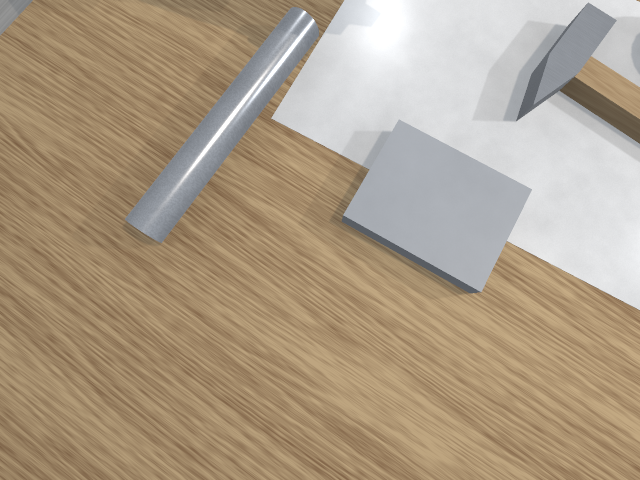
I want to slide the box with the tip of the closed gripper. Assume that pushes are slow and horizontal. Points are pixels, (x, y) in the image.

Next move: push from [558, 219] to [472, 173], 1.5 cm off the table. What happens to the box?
It slides, and turns counterclockwise by about 25° (seen from above).
